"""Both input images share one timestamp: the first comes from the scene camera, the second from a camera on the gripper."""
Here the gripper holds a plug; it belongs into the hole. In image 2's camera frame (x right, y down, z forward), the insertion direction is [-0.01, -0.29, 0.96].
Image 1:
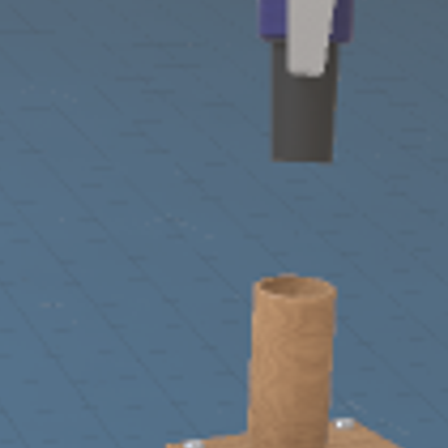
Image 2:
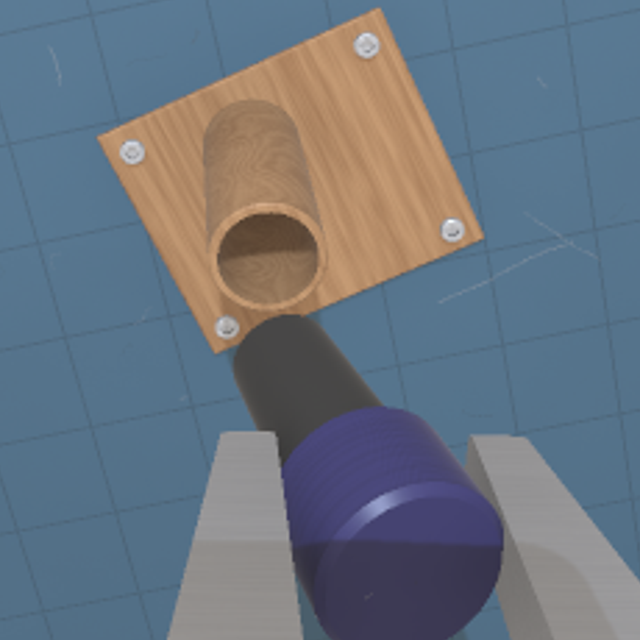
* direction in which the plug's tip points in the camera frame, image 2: [-0.26, -0.28, 0.92]
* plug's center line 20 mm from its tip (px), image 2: (335, 447)
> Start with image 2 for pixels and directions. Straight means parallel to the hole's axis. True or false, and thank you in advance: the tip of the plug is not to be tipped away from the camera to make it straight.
False
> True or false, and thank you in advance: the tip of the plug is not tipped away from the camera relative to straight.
True
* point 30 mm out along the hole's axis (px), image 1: (301, 162)
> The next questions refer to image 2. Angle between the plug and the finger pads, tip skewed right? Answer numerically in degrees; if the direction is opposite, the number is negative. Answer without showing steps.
-14
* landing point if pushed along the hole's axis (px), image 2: (267, 258)
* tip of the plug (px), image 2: (282, 360)
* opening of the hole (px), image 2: (268, 258)
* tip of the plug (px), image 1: (301, 162)
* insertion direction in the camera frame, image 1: [-0.06, 0.90, 0.43]
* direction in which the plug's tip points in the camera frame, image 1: [-0.04, 0.98, 0.20]
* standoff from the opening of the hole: 30.2 mm
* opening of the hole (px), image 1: (295, 287)
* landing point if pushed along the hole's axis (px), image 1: (295, 287)
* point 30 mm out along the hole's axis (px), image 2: (283, 359)
